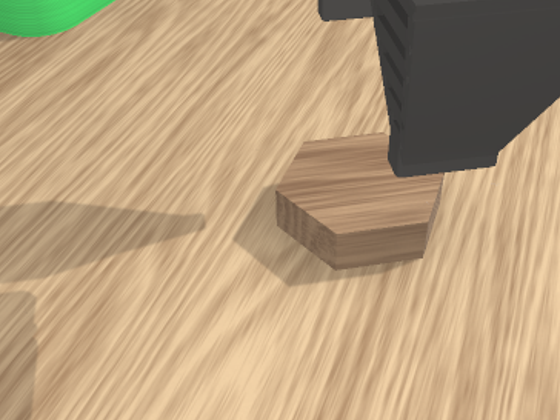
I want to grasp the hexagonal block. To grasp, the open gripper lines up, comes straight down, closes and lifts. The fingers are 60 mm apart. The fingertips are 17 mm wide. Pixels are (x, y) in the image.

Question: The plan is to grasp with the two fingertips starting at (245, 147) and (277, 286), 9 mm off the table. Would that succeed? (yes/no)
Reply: no
